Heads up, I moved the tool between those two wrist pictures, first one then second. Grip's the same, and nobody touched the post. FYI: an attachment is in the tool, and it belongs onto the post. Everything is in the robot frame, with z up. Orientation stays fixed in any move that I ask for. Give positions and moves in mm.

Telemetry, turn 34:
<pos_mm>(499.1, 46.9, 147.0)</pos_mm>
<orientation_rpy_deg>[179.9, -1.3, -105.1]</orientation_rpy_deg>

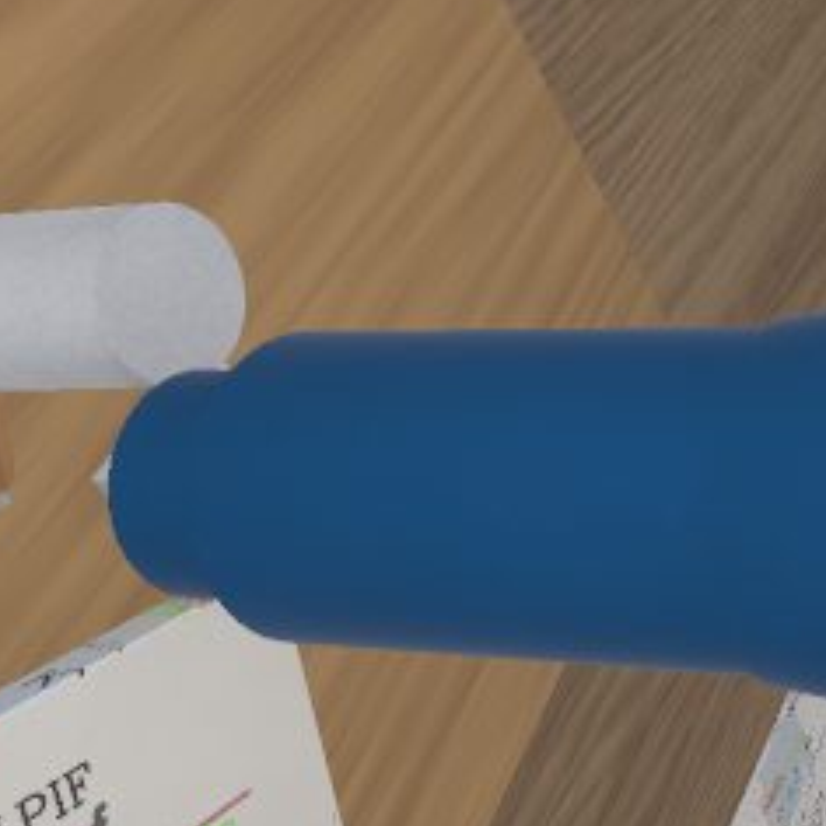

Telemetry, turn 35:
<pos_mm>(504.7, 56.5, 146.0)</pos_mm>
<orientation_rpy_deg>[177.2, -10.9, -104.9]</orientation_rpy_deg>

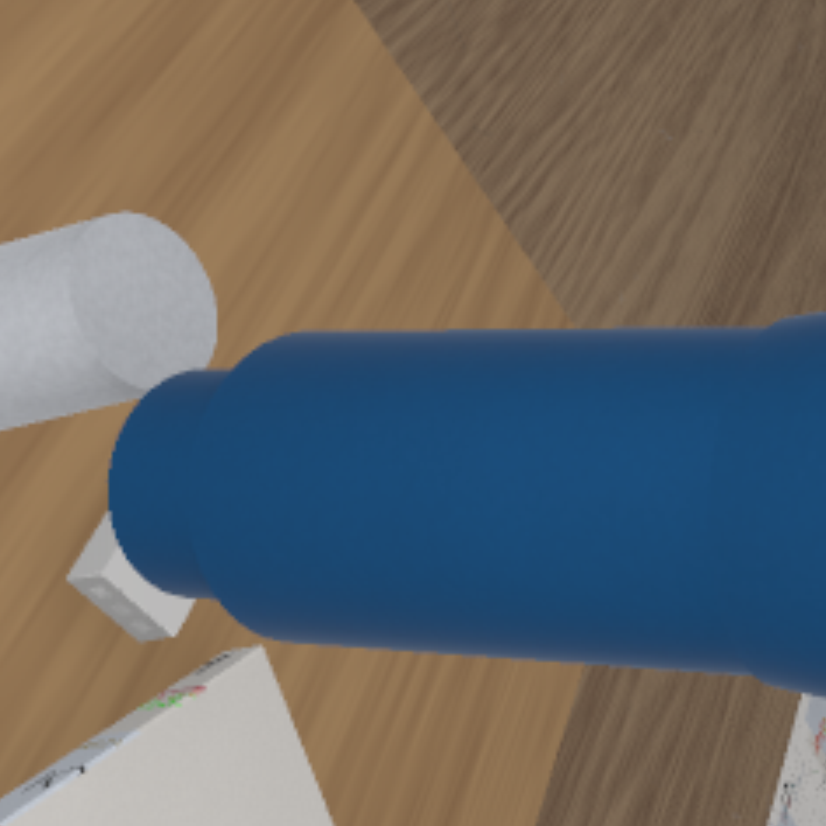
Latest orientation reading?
[177.2, -10.9, -104.9]
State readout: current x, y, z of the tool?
(504.7, 56.5, 146.0)
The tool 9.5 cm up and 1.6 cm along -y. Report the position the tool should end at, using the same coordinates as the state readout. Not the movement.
(504.7, 40.5, 241.0)
